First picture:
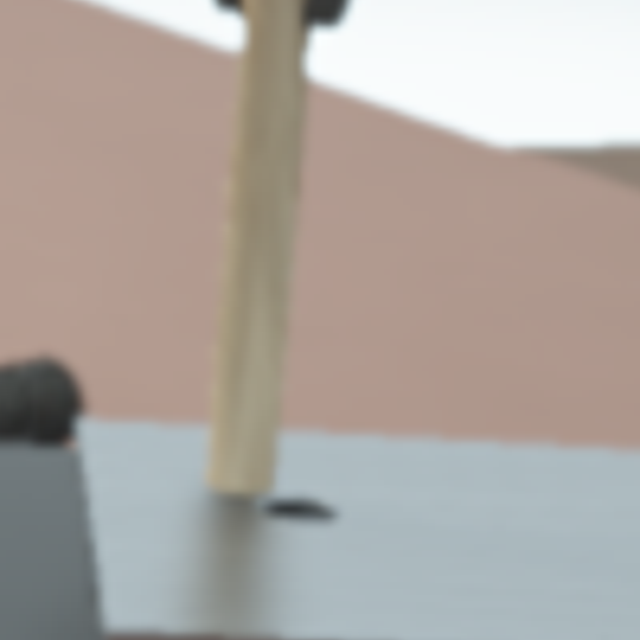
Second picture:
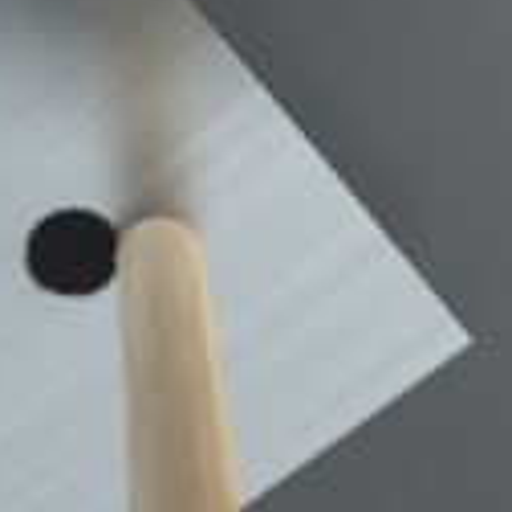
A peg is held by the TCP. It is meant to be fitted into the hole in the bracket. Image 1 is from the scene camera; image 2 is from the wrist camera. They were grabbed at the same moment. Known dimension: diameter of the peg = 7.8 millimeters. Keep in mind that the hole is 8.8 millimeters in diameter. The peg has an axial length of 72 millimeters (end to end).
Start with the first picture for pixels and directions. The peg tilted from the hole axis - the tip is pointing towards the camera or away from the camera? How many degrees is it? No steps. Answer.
towards, 0.2 degrees

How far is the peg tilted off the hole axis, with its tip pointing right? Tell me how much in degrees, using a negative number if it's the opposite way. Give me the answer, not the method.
0.2

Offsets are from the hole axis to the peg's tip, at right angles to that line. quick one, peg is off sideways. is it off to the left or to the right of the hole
to the left

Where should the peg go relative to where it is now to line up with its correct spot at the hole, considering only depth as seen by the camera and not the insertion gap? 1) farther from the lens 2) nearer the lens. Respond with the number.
2

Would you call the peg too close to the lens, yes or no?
No

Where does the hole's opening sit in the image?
[298, 508]

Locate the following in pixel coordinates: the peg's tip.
[240, 484]

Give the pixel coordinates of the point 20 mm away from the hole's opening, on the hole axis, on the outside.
[314, 333]

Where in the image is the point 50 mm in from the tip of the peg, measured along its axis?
[276, 40]

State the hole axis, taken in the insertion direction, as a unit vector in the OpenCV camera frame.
[-0.06, 0.96, 0.26]

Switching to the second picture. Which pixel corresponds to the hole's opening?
[74, 255]

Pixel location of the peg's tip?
[159, 257]

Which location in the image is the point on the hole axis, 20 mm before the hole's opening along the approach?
[72, 353]

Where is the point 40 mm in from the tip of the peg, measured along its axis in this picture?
[180, 478]

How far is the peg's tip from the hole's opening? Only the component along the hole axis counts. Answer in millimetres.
1.1 mm

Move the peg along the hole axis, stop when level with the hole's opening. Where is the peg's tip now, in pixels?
[158, 252]

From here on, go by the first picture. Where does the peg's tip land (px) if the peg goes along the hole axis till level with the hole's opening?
[239, 493]

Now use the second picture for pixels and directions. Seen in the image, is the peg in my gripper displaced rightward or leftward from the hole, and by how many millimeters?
Rightward, 7.8 mm

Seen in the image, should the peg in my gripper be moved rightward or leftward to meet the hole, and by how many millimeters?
Leftward, 7.8 mm
